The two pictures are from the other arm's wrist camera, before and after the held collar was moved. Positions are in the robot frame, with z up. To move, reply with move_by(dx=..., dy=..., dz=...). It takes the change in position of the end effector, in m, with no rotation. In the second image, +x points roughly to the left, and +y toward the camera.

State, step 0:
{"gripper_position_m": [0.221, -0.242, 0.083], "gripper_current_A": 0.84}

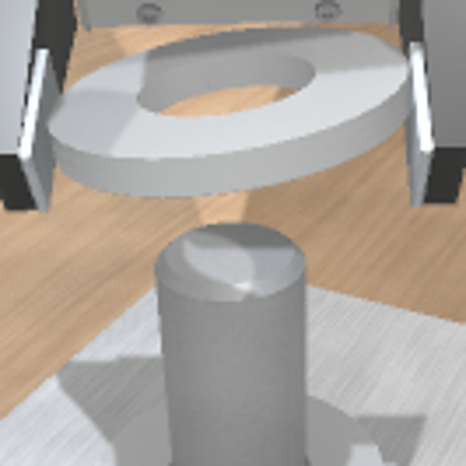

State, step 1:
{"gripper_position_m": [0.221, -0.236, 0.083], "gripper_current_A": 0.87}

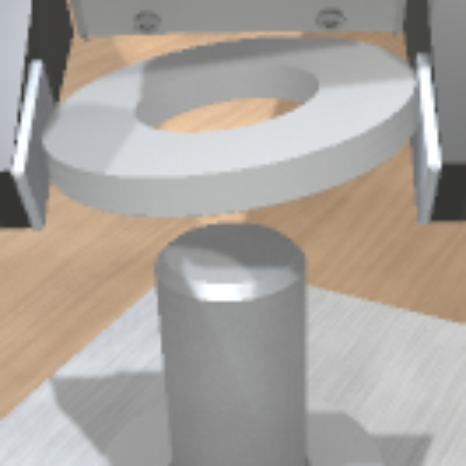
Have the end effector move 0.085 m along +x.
move_by(dx=0.085, dy=0.000, dz=0.000)
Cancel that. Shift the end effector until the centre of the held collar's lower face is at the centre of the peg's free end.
move_by(dx=0.001, dy=-0.008, dz=-0.025)
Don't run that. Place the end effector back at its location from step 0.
move_by(dx=0.000, dy=-0.006, dz=0.000)
